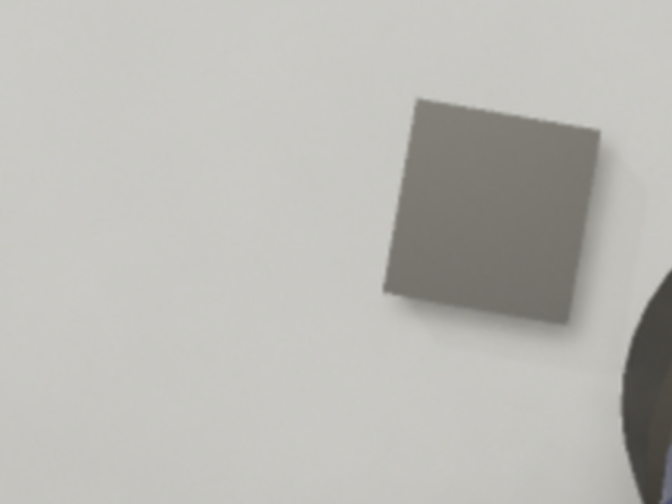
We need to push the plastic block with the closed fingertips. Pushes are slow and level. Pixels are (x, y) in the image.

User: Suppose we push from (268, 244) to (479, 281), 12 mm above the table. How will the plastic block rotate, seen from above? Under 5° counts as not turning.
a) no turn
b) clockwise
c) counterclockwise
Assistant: c
